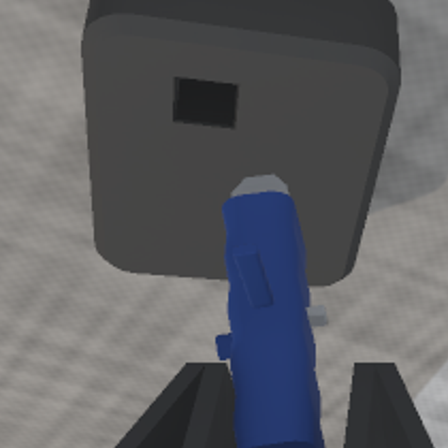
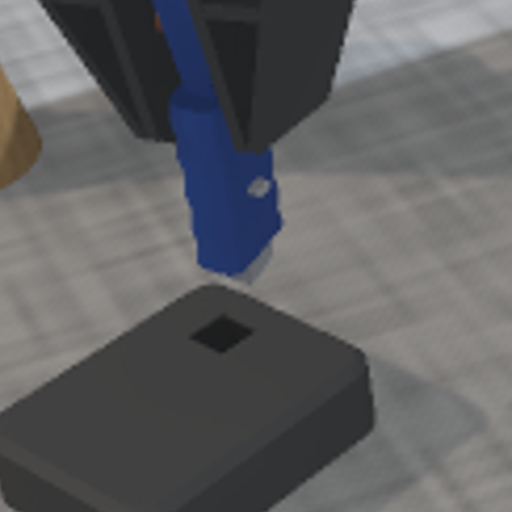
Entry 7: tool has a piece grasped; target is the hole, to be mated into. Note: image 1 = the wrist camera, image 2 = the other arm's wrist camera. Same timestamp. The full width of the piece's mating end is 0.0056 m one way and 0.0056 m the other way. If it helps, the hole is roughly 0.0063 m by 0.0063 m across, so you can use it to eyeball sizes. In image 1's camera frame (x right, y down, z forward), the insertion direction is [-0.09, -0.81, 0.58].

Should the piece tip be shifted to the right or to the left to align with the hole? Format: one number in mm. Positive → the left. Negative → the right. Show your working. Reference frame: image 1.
Tip at (262, 184), hole at (205, 103)
Gap along the axis ≈ 11.7 mm
Pushed straight in, it lands at (266, 104)
Its miss has a component of 60.3 px to the right
Scale that way ≈ 9.38 px/mm
Offset = 60.3 / 9.38 = 6.4 mm
So: 6.4
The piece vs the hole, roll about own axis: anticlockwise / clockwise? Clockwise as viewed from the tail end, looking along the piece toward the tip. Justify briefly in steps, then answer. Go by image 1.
Across its tip, its midline runs from (248, 186) to (276, 182)
Matched to the hole, that would run from (247, 184) to (276, 184)
So it's rolled about 14° anticlockwise
So: anticlockwise
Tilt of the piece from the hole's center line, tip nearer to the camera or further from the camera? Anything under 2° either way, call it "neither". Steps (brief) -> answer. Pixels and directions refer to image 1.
Tip at (262, 184)
20 mm back along its center line: (275, 354)
If it were straight, that would be at (254, 346)
The difference has a component of 8.1 px further from the camera
At about 5.81 px/mm, that's 8.1 / 5.81 = 1.4 mm
Its tail end leans asin(1.4 / 20) = 4° that way, so its tip points nearer to the camera
So: nearer
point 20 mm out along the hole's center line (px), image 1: (191, 247)
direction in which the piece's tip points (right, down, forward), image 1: [-0.17, -0.85, 0.50]
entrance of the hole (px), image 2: (222, 333)
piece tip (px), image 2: (247, 275)
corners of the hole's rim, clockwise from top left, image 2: (189, 336), (223, 314), (255, 330), (222, 352)
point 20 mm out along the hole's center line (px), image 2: (198, 211)
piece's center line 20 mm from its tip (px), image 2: (226, 157)
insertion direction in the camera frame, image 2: [0.01, 0.77, 0.64]
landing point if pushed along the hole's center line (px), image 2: (260, 346)
